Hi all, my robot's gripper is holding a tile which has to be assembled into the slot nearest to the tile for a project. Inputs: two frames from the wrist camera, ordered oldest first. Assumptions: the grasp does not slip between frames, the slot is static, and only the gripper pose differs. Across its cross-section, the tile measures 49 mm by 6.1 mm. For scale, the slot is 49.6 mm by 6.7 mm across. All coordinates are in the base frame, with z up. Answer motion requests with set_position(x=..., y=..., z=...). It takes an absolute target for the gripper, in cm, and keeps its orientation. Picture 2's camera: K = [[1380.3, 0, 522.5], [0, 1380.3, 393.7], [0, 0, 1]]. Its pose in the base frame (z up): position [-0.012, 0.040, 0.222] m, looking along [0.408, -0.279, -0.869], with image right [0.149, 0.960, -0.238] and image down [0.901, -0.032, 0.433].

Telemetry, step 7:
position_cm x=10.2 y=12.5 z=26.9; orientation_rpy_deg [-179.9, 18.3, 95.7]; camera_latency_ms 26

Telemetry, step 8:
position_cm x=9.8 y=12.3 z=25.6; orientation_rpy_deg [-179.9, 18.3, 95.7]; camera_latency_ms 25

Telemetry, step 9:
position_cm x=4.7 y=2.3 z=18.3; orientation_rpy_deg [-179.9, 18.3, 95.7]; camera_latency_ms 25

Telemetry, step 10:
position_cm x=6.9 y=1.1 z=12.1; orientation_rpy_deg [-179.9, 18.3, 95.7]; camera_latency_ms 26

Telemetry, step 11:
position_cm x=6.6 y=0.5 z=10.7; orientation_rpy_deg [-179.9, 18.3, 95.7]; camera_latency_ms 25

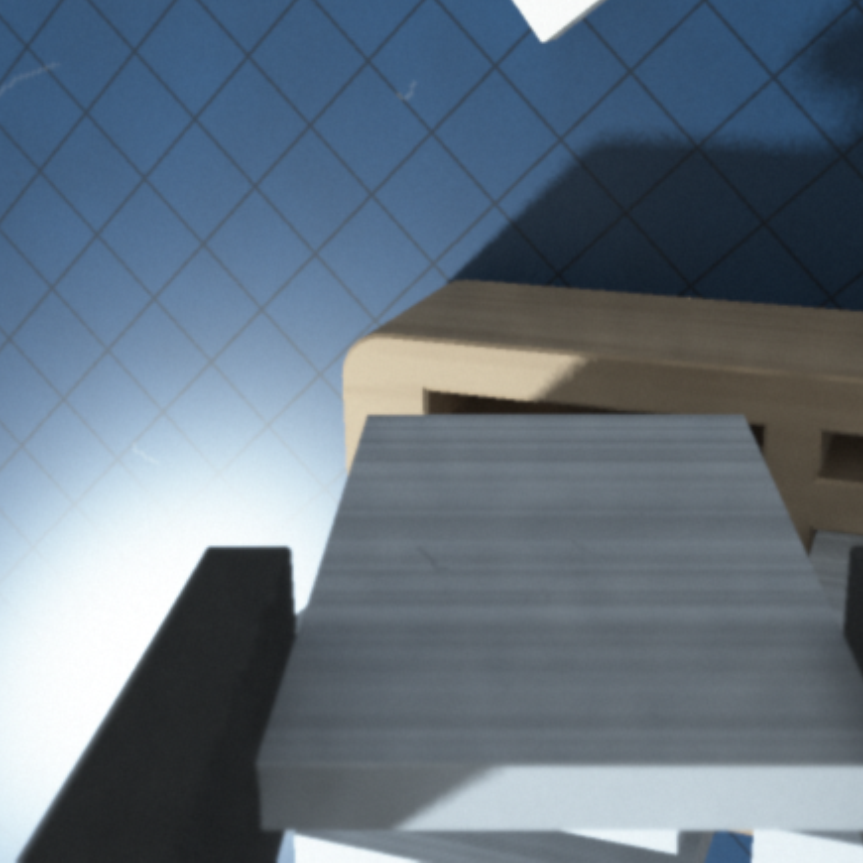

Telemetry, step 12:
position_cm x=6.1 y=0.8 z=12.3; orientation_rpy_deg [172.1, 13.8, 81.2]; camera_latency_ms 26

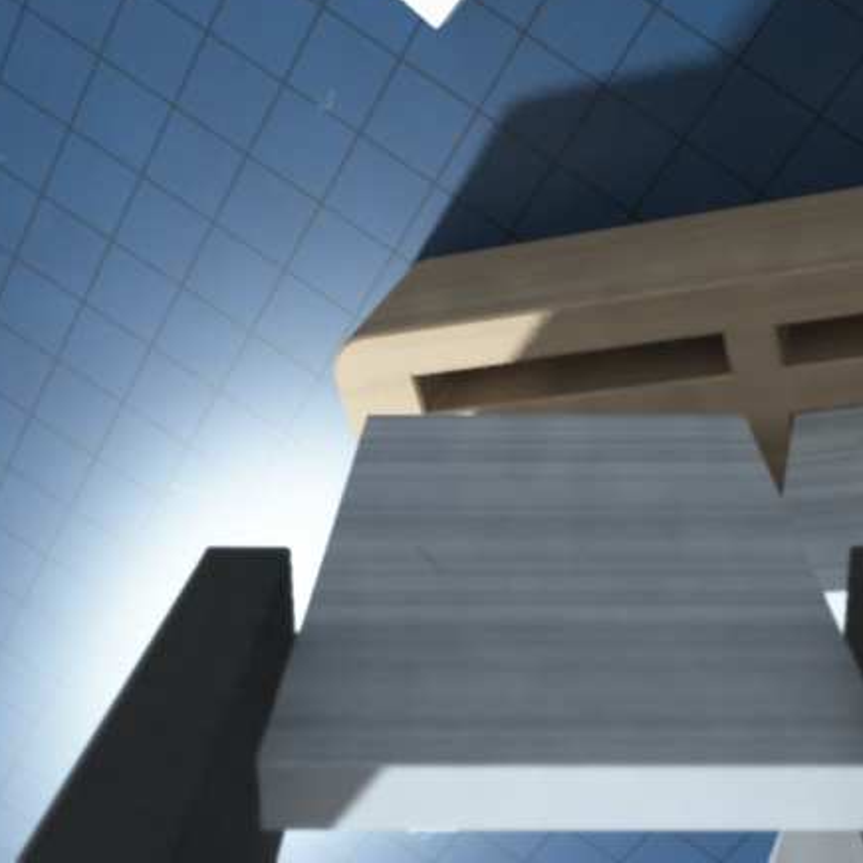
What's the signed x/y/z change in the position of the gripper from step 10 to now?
x=-0.8 y=-0.3 z=0.2
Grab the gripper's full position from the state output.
x=6.1 y=0.8 z=12.3
